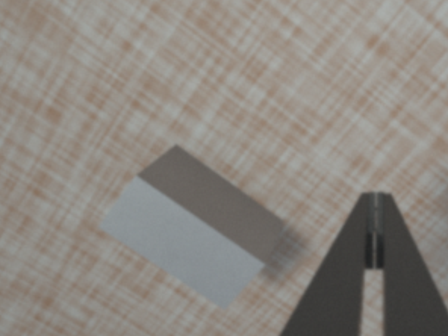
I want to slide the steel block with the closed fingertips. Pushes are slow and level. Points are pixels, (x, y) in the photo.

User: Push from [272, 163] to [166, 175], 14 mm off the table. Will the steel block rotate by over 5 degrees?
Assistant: Yes
